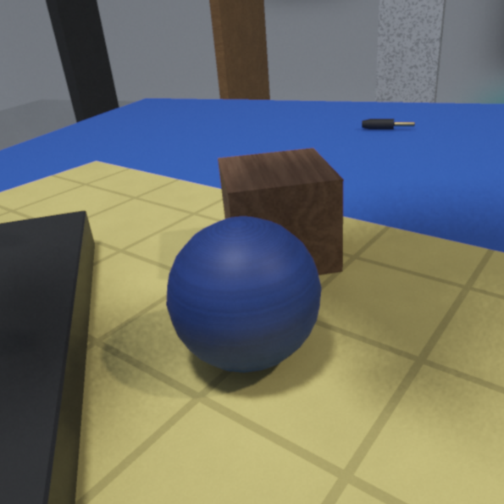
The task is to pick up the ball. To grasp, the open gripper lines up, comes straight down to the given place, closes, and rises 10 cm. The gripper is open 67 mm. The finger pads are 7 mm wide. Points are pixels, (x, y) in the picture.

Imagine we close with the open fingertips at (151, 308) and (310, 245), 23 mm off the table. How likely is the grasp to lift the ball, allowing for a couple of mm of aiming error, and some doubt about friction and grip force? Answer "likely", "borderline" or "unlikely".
borderline
